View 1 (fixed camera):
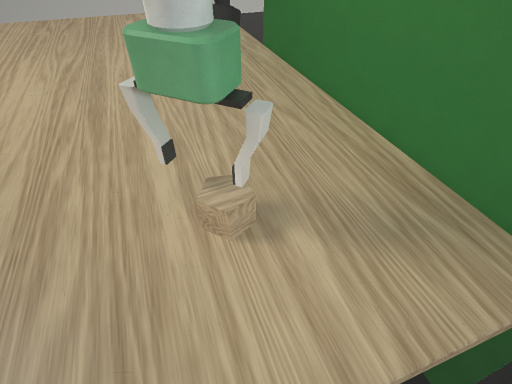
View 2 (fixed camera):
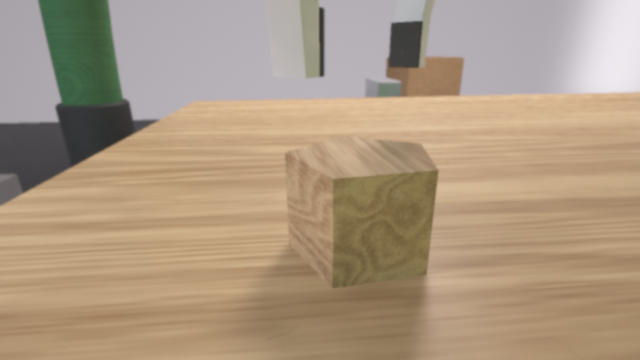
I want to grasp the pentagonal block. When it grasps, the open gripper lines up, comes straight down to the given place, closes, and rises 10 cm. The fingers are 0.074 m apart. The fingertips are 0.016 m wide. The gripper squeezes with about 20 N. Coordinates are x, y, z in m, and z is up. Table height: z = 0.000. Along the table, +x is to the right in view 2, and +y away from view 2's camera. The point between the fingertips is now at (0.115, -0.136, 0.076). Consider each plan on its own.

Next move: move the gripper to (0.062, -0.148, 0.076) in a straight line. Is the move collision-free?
Yes.

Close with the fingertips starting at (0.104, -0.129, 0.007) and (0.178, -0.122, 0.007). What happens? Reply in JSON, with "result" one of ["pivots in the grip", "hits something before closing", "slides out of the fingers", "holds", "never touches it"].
{"result": "hits something before closing"}

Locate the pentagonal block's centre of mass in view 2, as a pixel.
(361, 202)

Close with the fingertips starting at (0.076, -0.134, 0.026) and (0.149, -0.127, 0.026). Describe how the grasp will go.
It slips out as the fingers close.

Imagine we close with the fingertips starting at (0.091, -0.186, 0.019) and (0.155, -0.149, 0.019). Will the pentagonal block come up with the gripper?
Yes

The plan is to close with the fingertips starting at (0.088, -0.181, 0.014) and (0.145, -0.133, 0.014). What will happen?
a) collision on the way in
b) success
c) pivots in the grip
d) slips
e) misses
b

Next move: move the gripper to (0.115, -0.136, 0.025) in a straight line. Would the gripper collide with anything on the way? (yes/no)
yes

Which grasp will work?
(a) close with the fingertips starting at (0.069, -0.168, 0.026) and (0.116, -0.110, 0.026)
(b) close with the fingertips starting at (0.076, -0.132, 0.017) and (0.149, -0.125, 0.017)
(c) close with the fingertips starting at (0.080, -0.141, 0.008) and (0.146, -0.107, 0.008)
(a)

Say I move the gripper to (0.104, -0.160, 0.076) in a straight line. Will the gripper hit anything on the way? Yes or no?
No

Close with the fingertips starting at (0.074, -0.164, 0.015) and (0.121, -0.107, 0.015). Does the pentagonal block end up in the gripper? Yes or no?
Yes

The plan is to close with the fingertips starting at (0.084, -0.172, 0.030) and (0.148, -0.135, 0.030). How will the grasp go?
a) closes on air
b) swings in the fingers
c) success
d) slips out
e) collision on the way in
c

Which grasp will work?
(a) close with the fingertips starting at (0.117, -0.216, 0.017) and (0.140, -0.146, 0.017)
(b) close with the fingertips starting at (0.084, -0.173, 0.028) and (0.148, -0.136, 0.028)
(b)

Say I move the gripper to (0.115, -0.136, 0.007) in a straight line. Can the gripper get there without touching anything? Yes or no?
No

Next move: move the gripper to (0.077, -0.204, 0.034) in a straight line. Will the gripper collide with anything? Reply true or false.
true
